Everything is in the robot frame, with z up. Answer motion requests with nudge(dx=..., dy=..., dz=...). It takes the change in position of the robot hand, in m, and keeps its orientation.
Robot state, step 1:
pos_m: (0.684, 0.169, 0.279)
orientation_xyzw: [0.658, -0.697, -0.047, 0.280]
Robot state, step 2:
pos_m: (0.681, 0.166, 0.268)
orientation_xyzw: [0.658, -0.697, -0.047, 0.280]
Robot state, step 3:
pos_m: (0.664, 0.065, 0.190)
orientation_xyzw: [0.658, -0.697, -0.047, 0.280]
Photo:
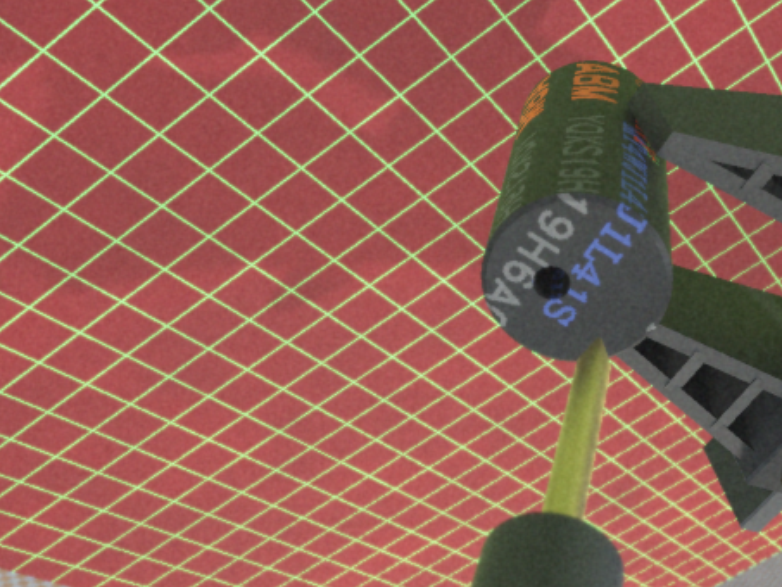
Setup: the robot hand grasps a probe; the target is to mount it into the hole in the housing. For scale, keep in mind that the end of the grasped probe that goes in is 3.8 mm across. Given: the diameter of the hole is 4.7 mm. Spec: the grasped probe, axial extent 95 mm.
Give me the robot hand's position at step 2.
(0.681, 0.166, 0.268)
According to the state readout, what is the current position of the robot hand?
(0.664, 0.065, 0.190)
